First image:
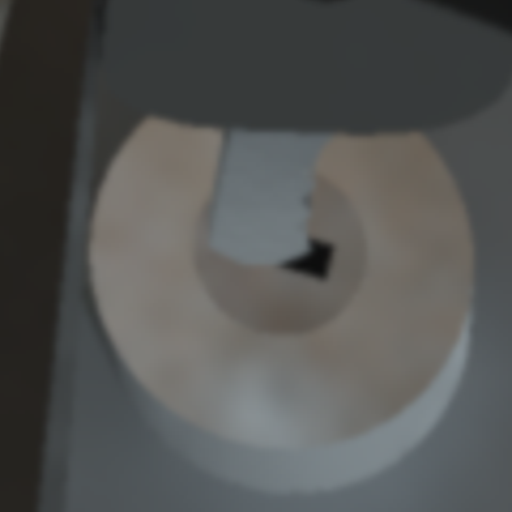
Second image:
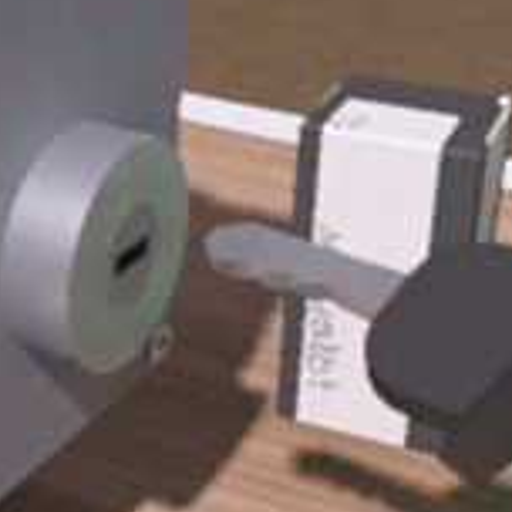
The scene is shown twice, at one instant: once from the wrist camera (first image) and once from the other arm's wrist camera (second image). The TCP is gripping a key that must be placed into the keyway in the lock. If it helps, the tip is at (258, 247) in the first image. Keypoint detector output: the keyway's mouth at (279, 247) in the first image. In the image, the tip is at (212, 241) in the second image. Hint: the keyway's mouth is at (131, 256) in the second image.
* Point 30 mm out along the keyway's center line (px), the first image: (266, 68)
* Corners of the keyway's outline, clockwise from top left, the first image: (234, 214), (335, 245), (326, 281), (223, 250)
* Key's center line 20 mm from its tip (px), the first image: (283, 136)
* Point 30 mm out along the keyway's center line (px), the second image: (354, 319)
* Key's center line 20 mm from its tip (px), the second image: (357, 291)
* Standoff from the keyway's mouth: 11.1 mm
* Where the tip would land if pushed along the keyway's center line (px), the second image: (132, 220)
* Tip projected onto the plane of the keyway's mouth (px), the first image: (263, 307)
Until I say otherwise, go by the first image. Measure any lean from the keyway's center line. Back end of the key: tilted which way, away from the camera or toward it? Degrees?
Toward the camera, 2.4°
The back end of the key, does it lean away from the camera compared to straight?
No
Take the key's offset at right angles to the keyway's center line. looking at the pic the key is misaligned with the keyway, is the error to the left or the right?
to the left
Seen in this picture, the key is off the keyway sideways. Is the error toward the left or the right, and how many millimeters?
Toward the left, 1.7 mm
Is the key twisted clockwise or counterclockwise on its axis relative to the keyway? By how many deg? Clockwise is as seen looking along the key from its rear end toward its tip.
17.9° counterclockwise
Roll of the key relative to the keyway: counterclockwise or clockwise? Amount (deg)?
17.9° counterclockwise
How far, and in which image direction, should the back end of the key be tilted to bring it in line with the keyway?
7.0° to the left
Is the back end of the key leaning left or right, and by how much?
Right, 7.0°
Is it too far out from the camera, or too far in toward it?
Too far in toward the camera, 4.7 mm.
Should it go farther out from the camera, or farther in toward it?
Farther out from the camera, 4.7 mm.
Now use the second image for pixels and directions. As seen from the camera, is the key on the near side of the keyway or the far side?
near
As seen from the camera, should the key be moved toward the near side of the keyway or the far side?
far
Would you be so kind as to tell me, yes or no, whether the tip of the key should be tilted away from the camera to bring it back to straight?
No
